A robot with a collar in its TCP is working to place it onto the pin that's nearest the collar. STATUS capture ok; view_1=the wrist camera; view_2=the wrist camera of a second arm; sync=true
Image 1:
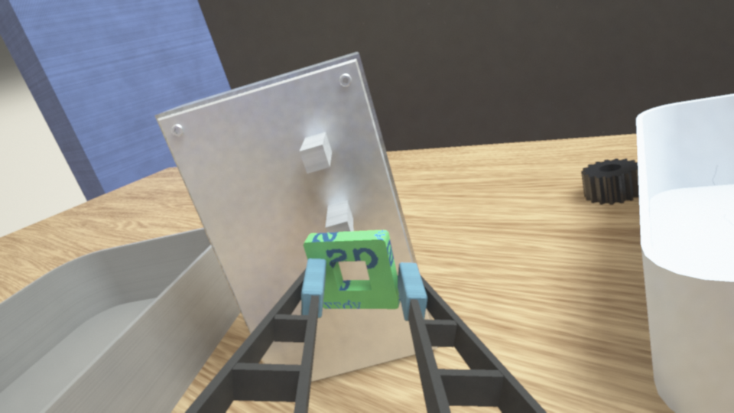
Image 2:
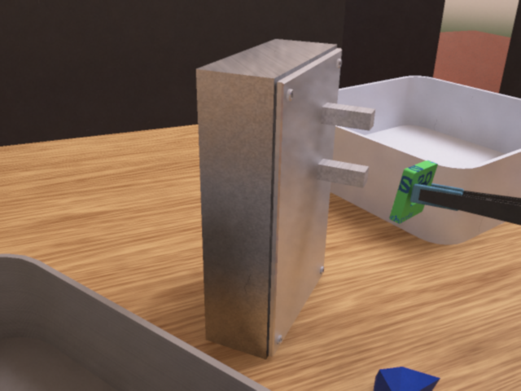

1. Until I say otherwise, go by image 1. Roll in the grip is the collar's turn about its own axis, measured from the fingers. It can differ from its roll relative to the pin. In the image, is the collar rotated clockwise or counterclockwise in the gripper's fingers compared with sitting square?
counterclockwise
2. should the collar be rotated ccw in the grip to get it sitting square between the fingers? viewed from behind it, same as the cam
no
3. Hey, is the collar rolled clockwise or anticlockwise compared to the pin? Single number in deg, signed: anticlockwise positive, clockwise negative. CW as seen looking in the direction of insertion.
-6
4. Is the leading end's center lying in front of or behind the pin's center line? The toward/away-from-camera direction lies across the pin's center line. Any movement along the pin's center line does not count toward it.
Behind
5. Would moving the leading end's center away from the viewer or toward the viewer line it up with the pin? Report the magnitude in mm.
2 mm toward
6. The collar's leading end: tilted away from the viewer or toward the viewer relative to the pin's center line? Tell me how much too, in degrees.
11° toward
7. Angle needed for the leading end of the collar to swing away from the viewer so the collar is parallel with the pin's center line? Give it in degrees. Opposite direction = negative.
11
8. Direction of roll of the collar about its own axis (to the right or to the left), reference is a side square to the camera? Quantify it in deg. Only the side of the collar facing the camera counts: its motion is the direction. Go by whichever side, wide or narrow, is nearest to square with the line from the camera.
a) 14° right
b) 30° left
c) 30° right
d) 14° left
b
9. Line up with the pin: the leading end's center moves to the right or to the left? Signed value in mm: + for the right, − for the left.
-5
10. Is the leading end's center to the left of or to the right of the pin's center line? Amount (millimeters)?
5 mm right
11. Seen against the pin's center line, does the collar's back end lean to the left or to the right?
Left
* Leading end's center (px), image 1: [355, 265]
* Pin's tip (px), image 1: [339, 234]
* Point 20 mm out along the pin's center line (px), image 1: [338, 261]
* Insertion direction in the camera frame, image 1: [-0.04, -0.33, 0.94]
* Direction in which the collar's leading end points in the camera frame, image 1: [0.23, -0.48, 0.84]
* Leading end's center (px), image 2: [408, 189]
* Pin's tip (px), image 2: [366, 177]
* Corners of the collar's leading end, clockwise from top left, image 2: [403, 168], [428, 159], [412, 207], [388, 219]
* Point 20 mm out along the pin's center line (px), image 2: [412, 185]
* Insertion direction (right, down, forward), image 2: [-0.91, -0.19, 0.36]
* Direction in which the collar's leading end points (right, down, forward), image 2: [-0.74, -0.39, 0.55]
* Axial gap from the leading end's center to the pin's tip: 18 mm
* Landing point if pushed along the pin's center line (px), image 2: [367, 181]
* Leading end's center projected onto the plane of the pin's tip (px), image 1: [354, 241]
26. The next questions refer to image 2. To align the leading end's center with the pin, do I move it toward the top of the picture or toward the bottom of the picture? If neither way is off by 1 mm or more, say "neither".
Up
